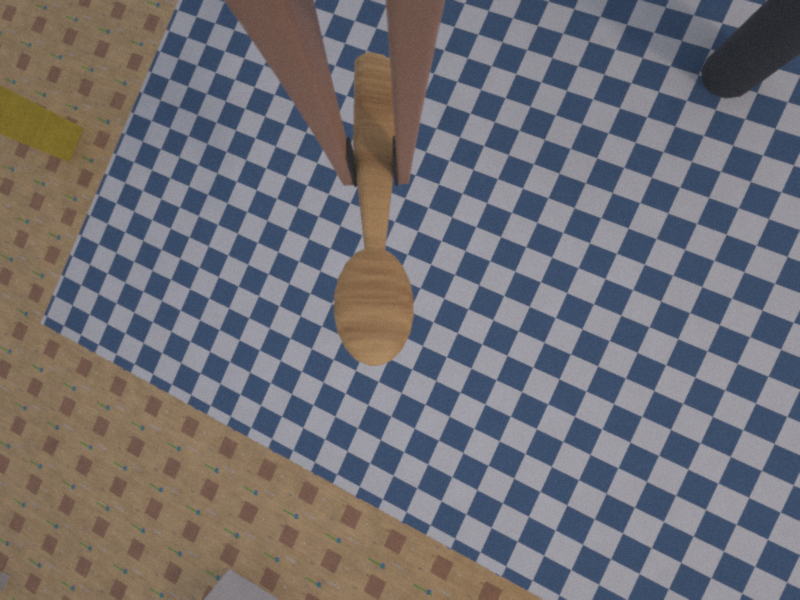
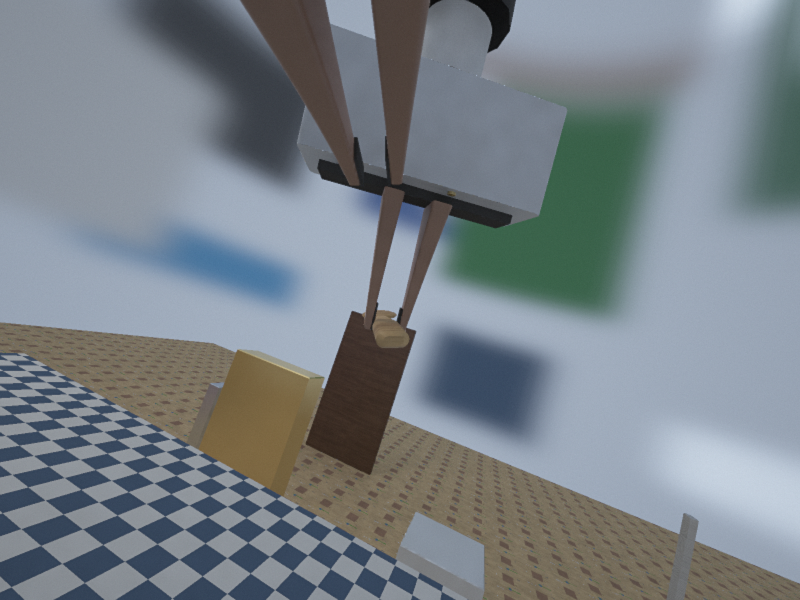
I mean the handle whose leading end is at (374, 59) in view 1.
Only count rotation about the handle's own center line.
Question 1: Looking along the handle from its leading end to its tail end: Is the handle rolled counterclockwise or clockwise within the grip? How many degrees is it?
counterclockwise, 14°
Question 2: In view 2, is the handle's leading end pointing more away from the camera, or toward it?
toward
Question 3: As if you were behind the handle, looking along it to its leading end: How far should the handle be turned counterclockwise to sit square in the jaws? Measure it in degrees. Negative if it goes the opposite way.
+14
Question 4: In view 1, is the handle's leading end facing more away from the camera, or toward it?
away
